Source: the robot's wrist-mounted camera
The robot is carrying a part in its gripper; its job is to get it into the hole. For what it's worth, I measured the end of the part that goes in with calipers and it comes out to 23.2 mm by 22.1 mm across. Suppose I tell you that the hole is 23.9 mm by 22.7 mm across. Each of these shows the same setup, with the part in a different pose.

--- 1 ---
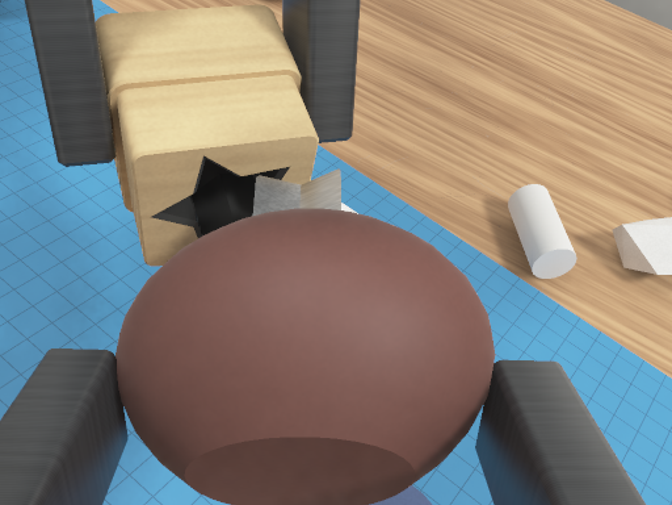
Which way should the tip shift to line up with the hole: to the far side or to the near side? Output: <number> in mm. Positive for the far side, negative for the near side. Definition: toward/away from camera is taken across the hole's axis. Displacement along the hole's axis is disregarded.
1.7
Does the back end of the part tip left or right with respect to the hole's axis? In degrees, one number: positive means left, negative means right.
17
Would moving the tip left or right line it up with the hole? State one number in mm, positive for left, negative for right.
13.6
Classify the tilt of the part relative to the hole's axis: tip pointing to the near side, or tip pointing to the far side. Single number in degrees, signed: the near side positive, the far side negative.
-8
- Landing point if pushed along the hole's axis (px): (292, 176)

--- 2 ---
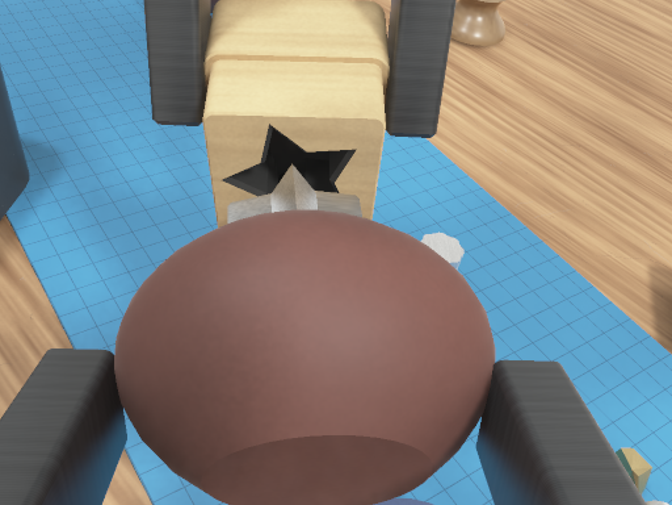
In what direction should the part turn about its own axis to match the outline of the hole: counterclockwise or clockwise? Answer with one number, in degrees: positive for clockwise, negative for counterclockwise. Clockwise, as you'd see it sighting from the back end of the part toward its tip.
-17
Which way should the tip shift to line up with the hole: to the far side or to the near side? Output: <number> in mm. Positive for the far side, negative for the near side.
3.7
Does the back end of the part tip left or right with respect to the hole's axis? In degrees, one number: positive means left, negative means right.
-6
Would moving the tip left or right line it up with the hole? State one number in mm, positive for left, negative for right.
0.2
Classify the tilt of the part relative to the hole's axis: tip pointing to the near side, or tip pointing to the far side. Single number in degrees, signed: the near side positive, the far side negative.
0
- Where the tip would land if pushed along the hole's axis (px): (295, 167)

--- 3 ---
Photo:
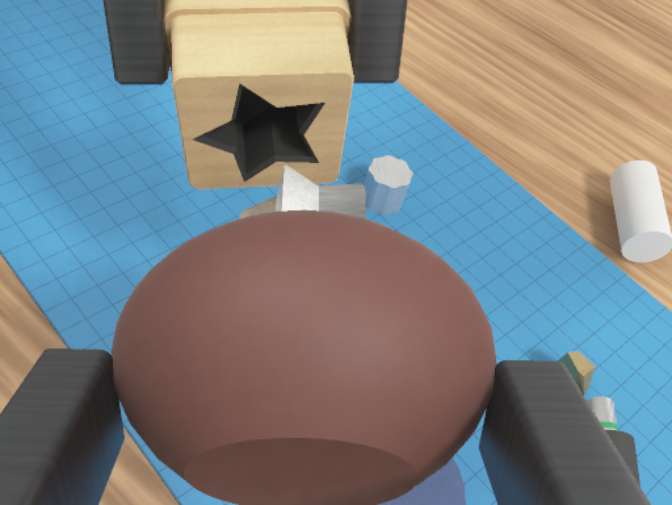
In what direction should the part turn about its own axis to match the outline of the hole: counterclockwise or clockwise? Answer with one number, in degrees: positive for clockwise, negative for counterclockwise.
3
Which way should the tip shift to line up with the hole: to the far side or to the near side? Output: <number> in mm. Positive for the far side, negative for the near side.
3.1
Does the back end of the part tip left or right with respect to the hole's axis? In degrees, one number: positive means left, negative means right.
7
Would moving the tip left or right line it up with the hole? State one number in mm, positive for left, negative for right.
6.6
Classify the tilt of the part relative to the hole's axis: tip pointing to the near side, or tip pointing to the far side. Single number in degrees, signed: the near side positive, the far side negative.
-7
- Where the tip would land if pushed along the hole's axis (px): (296, 121)
